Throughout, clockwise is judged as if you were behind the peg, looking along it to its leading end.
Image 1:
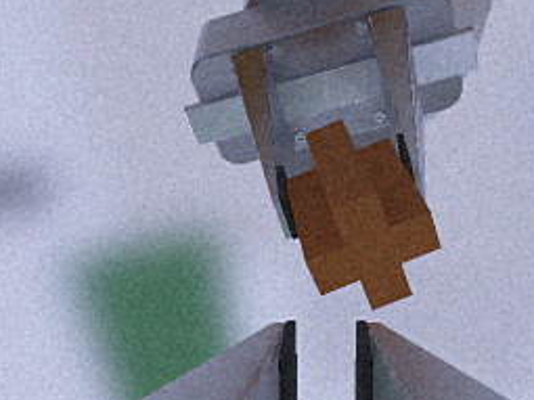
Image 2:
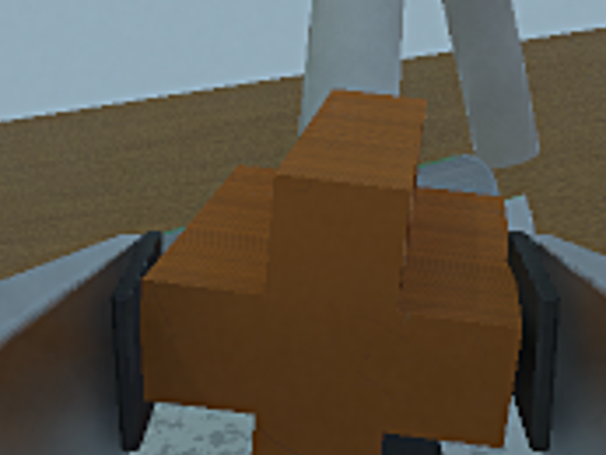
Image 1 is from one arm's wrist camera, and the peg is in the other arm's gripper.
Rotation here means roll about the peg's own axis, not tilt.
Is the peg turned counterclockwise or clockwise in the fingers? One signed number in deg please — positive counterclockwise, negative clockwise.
-6

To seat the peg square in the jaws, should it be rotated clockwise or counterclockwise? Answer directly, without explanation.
counterclockwise
